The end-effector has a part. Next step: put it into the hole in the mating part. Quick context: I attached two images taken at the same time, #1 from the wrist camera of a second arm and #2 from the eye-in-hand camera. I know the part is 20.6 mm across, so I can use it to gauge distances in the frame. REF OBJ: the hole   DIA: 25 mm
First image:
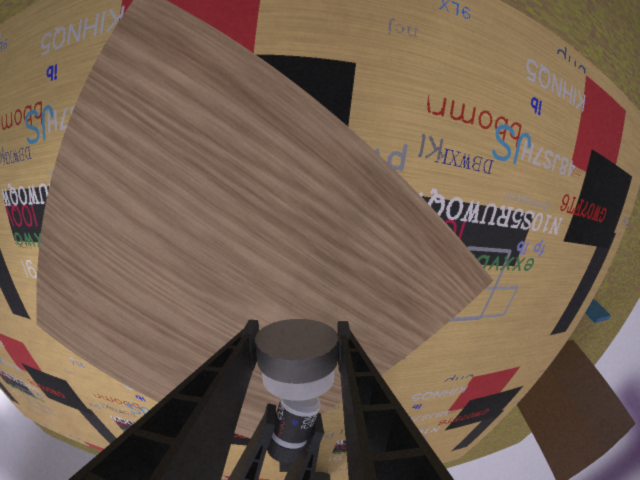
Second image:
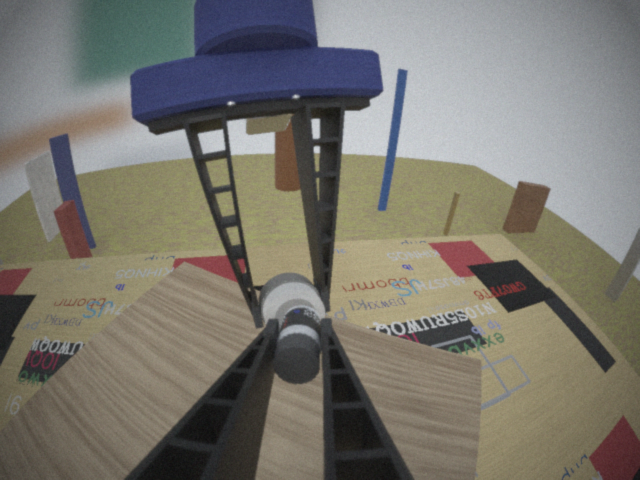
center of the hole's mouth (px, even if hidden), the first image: (298, 377)
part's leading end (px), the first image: (302, 397)
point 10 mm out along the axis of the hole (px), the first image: (299, 391)
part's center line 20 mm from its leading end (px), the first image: (292, 424)
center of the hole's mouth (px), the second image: (295, 317)
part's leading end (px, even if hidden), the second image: (302, 321)
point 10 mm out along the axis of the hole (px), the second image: (299, 326)
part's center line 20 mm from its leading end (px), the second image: (299, 339)
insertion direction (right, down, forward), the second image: [-0.30, -0.29, 0.91]
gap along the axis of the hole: 10.7 mm
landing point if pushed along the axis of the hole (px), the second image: (297, 311)
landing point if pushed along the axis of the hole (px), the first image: (301, 381)

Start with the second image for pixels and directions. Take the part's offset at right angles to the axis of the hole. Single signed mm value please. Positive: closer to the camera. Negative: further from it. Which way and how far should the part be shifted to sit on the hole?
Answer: -3.0

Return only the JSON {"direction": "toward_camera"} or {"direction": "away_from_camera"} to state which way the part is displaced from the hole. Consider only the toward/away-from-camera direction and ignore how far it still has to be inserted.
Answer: {"direction": "toward_camera"}

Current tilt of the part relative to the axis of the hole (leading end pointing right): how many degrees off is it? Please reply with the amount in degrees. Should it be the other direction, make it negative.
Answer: 14.3

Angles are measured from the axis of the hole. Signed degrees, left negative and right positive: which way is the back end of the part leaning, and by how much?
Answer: -14.3°

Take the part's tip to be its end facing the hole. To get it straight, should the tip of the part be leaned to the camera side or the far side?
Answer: Lean it 11.0° to the camera side.

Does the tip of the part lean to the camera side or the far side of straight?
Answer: It leans to the far side, by 11.0°.

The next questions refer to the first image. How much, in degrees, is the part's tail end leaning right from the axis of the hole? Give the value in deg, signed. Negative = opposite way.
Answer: -17.1

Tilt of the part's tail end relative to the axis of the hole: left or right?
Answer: left
